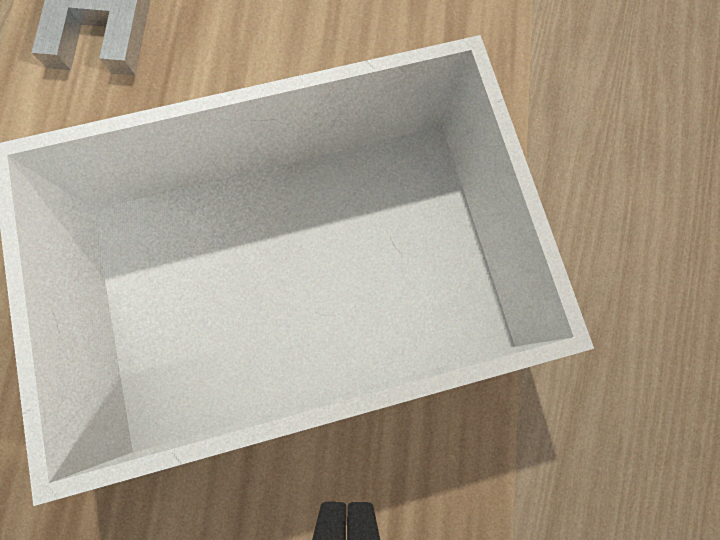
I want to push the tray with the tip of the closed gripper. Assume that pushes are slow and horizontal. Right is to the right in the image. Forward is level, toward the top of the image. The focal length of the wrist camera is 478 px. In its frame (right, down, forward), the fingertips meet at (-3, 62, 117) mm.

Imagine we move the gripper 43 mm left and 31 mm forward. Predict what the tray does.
It slides, and turns clockwise by about 20° (seen from above).

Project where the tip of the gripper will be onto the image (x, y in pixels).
(180, 391)

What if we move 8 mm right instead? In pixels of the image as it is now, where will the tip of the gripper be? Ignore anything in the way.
(378, 521)

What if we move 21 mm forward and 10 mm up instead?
(346, 439)

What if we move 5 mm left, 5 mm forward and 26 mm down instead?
(330, 478)
